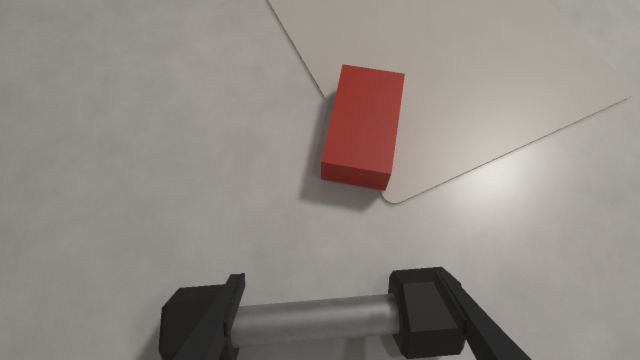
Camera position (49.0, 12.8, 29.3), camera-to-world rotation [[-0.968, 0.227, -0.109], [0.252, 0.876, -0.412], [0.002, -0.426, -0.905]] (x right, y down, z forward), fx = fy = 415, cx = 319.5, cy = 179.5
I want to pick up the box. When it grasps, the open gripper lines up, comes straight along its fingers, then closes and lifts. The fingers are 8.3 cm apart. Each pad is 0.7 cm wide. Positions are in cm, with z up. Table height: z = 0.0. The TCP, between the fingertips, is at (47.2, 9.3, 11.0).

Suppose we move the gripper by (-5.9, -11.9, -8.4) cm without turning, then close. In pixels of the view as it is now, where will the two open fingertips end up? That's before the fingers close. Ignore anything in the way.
(311, 129) and (421, 128)

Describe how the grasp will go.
It's held firmly, and lifts cleanly.

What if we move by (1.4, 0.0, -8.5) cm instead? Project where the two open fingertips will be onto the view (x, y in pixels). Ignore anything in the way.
(245, 313) and (378, 312)

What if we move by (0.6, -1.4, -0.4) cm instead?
(228, 255) and (409, 254)

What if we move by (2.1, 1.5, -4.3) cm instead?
(224, 336) and (386, 335)

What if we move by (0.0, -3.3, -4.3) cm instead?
(247, 237) and (393, 236)
